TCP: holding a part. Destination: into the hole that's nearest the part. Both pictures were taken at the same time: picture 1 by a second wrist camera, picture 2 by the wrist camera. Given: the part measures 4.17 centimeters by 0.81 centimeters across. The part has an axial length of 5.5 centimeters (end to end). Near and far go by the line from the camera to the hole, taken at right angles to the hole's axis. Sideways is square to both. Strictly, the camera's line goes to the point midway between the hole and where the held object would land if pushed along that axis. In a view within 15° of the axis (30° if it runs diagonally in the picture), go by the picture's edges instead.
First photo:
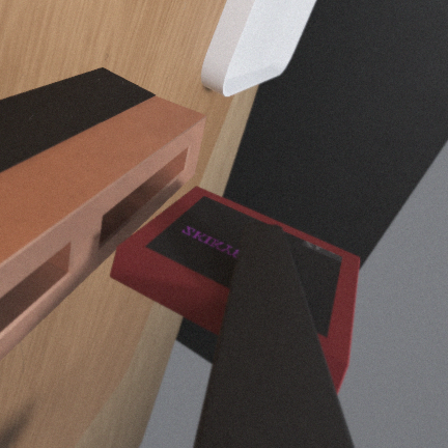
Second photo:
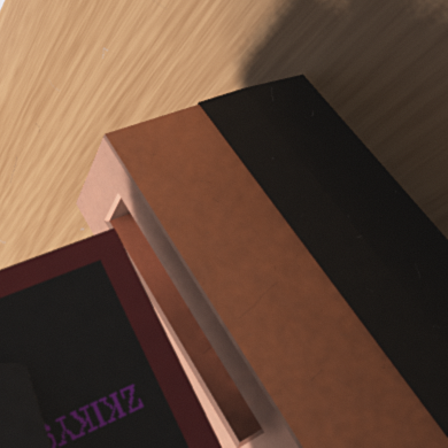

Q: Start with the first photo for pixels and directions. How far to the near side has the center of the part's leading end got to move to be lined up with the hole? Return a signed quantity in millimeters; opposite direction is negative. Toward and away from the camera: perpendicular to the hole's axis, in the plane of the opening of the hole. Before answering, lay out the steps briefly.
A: The first photo: leading end at (159, 223), hole at (151, 189)
The second photo: leading end at (165, 354), hole at (174, 312)
Let g be the gap along the axis, d the offset away from the first photo's camera, and s the offset downward in the first photo
s ≈ 7.4 mm
In the first photo it looks 6.1 mm out along the axis: 0.93 g + 0.38 d - 0.01 s = 6.1
In the second photo it looks 5.2 mm across the axis (down is positive): -0.87 d + 0.49 s = 5.2
Solving: g = 7.4 mm, d = -1.8 mm
Answer: -1.8

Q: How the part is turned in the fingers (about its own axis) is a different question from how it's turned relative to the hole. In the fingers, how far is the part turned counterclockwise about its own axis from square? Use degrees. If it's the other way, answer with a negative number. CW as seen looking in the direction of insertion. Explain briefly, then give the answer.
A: Across its leading end, its midline runs from (156, 236) to (163, 210)
Square in the fingers, that would run from (159, 231) to (159, 214)
So it's rolled about 28° clockwise
Answer: -28

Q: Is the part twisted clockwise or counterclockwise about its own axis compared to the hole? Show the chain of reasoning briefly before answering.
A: Across its leading end, its midline runs from (156, 236) to (163, 210)
Matched to the hole, that would run from (157, 234) to (161, 211)
So it's rolled about 10° clockwise
Answer: clockwise
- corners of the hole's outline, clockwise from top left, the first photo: (104, 216), (190, 146), (185, 170), (100, 246)
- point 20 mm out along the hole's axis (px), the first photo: (212, 216)
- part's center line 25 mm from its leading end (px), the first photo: (240, 262)
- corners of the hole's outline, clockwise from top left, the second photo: (118, 197), (260, 429), (236, 444), (106, 221)
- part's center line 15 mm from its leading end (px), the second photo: (83, 390)
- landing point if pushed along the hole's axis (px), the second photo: (203, 337)
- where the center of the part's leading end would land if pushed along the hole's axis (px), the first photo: (137, 212)
